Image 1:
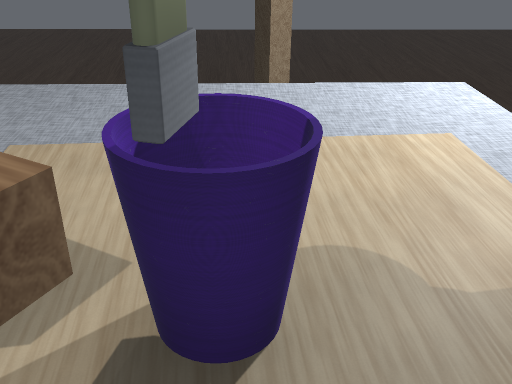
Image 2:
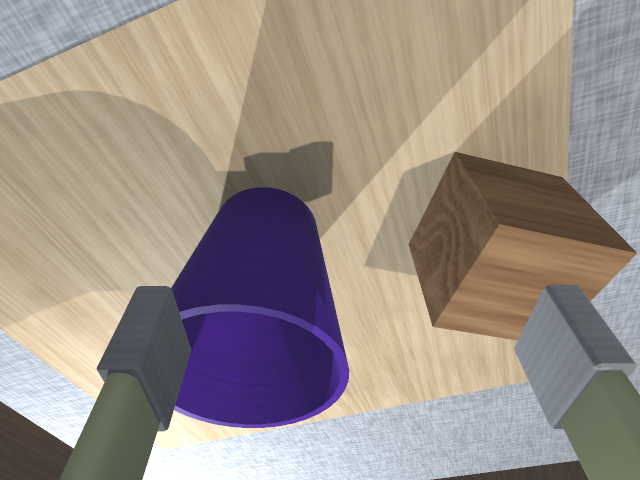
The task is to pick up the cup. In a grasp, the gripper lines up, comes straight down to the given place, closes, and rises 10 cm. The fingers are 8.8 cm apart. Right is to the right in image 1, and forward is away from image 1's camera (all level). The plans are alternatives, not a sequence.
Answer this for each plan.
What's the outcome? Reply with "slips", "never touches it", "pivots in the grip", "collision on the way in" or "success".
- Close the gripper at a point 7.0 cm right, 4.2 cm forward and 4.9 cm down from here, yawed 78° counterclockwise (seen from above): success
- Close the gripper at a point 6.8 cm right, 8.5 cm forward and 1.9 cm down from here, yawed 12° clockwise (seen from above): never touches it
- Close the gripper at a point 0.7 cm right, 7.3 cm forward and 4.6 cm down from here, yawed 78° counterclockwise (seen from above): slips
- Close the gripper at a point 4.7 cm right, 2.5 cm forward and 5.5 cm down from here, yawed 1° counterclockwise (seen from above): success
